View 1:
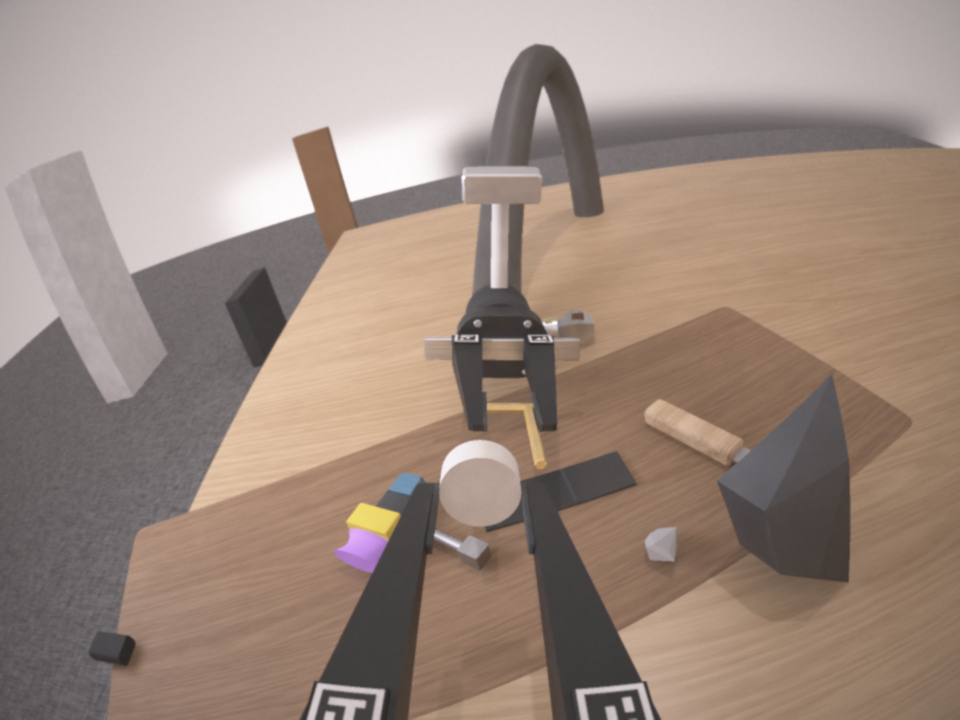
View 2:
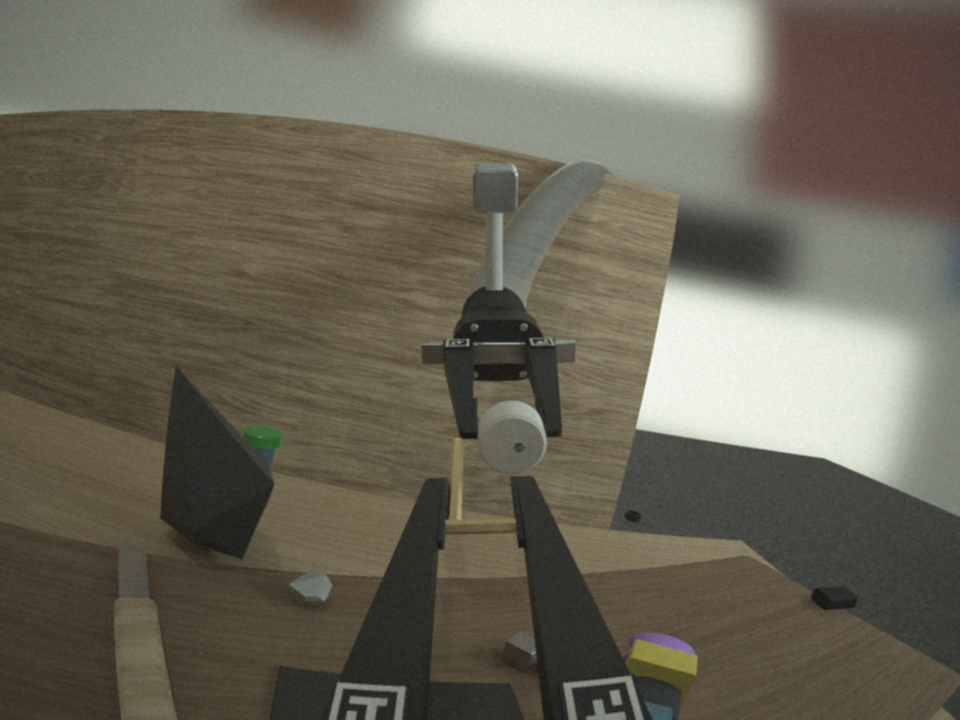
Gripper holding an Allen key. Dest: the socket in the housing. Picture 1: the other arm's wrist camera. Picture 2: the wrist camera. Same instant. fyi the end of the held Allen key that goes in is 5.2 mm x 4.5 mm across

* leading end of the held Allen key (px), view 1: (540, 464)
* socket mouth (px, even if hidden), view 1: (473, 474)
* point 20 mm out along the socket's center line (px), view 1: (473, 451)
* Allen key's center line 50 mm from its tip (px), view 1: (530, 416)
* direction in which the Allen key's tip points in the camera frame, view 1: [0.00, 0.29, -0.96]
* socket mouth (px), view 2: (519, 447)
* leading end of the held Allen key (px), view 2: (457, 441)
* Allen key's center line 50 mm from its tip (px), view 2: (454, 508)
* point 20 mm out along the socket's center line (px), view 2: (522, 470)
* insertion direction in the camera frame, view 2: [-0.01, -0.33, 0.94]
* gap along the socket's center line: 0.0004 m
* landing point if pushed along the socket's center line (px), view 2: (457, 441)
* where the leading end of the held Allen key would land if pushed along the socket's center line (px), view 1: (540, 465)
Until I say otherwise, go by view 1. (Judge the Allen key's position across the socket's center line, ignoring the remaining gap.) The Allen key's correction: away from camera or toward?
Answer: Away from the camera.
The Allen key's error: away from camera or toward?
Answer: Toward the camera.
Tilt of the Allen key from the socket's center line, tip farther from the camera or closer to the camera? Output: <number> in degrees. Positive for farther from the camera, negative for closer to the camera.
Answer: -1
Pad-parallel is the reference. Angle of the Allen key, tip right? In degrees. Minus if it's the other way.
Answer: 0
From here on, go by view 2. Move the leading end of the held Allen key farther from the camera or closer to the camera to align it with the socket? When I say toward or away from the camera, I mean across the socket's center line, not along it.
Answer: farther
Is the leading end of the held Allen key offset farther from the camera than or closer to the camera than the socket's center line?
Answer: closer
